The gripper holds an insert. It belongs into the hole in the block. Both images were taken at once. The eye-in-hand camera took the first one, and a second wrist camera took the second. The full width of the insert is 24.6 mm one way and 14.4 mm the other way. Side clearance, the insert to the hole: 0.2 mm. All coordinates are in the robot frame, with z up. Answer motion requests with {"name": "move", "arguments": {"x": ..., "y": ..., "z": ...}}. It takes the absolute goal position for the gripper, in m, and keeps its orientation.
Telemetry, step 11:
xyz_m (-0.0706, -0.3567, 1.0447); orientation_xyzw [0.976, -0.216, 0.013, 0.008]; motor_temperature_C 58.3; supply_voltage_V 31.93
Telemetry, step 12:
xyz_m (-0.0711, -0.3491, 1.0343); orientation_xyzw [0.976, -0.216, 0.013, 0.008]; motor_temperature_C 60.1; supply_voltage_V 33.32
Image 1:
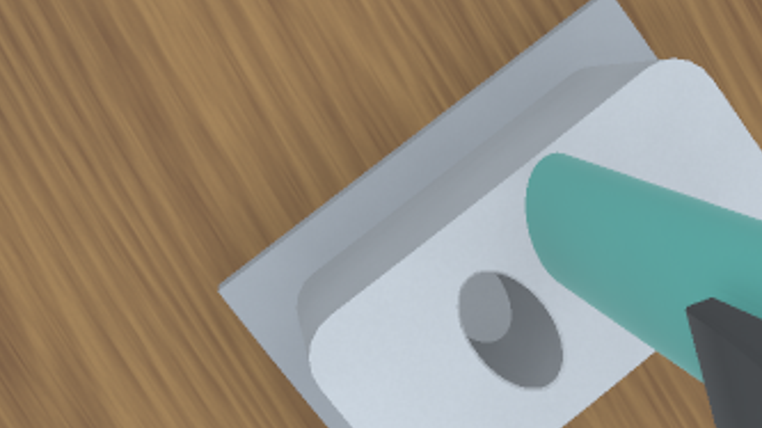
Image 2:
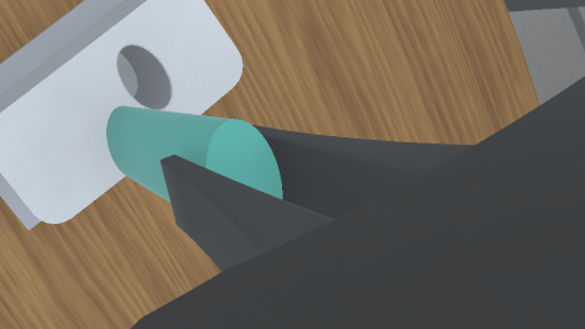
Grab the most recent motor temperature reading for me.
60.1 C

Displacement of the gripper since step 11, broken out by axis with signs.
(-0.0005, 0.0076, -0.0104)
